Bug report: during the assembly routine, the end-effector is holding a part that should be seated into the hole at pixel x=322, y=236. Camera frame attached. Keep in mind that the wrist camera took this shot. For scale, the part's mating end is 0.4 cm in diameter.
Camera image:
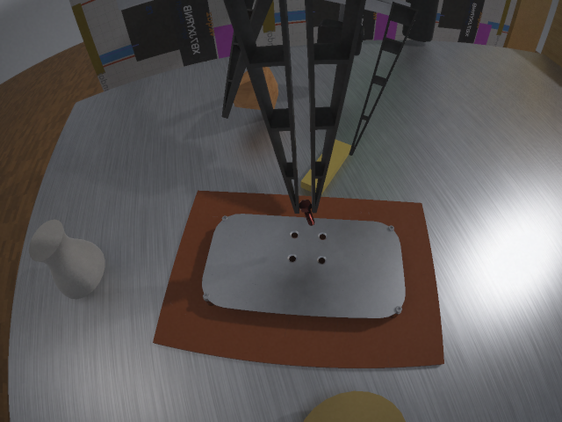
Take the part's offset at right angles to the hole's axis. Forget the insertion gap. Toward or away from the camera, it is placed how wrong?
Too much toward the camera
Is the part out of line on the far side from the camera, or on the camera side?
On the camera side, 7.3 mm.
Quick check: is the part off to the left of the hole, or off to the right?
It's off to the left.
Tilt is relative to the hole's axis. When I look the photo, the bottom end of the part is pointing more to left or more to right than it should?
right
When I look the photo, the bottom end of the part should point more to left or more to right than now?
left
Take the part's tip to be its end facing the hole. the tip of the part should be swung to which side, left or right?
left
